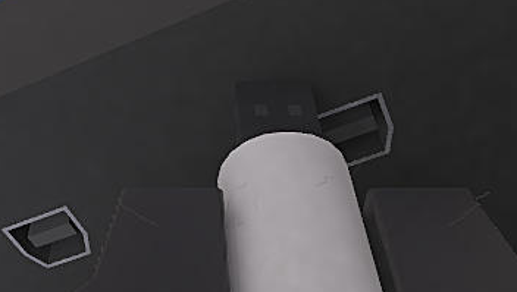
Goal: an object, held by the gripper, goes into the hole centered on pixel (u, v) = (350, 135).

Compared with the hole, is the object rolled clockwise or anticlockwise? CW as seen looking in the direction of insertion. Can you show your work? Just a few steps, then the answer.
Across its leading end, its midline runs from [234, 106] to [305, 106]
Matched to the hole, that would run from [236, 118] to [303, 94]
So it's rolled about 26° clockwise
So: clockwise
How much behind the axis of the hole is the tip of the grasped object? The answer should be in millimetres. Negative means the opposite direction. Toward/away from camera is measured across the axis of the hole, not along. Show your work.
Leading end at [269, 106], hole at [350, 135]
Gap along the axis ≈ 1.0 mm
Pushed straight in, it lands at [268, 101]
Its miss has a component of 52.1 px toward the viewer
Scale that way ≈ 6.75 px/mm
Offset = 52.1 / 6.75 = 7.7 mm
So: -7.7
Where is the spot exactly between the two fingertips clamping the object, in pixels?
[290, 226]
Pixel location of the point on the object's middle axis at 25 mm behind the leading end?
[298, 274]
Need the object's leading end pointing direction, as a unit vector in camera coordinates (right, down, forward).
[0.00, -0.63, 0.77]
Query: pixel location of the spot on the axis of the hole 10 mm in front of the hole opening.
[367, 192]
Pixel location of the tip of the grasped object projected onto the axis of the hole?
[352, 140]
